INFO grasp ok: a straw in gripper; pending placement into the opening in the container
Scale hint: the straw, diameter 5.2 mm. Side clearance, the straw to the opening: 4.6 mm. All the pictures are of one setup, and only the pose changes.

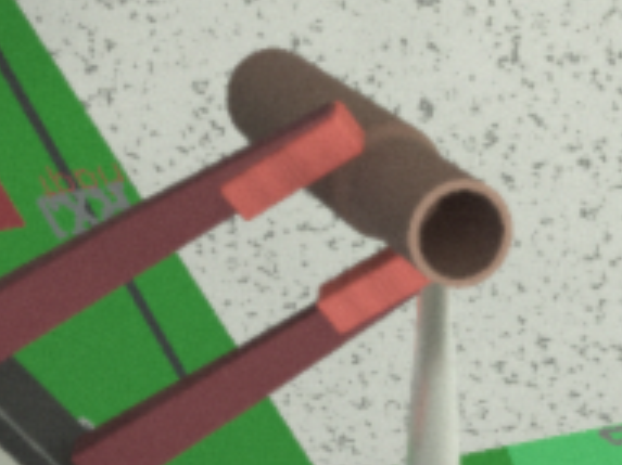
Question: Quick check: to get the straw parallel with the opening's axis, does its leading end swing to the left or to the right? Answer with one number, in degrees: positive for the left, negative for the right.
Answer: 18.9

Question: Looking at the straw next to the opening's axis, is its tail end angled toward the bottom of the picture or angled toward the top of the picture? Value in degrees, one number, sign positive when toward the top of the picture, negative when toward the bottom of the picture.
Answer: 8.8

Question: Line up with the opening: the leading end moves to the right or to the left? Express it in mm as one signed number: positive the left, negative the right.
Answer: -7.6

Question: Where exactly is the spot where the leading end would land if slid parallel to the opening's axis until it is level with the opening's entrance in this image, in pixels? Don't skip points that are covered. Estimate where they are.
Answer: [417, 284]

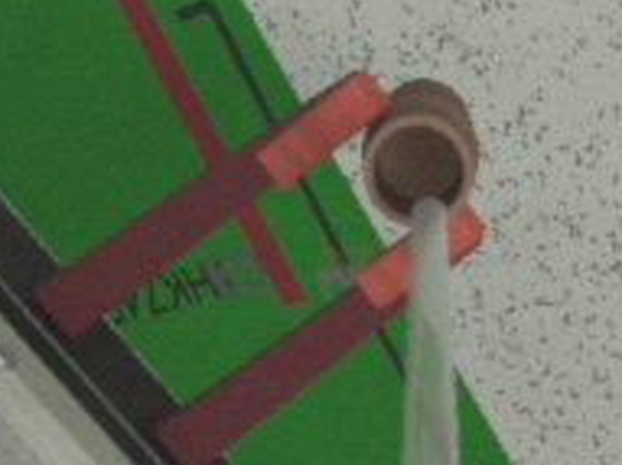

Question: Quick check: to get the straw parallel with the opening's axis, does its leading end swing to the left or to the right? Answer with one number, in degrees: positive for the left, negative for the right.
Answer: -0.2

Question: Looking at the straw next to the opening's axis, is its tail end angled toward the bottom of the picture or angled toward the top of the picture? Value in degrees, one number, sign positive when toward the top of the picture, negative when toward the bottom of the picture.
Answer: -5.8

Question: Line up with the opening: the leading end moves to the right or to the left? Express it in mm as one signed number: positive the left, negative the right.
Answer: 1.5

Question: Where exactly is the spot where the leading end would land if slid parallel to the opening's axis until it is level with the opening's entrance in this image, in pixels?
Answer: [429, 206]
